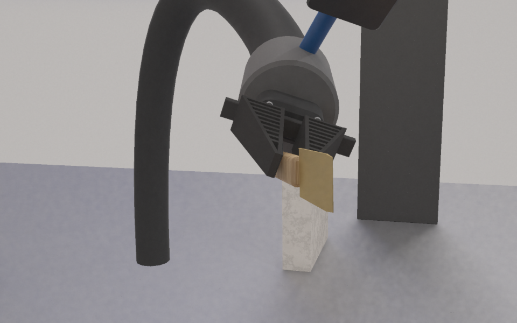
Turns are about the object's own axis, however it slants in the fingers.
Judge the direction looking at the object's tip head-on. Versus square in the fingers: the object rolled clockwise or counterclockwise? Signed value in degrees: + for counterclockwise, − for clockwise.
19
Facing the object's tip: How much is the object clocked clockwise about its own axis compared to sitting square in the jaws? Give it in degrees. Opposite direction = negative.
-19
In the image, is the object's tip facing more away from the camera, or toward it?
Toward
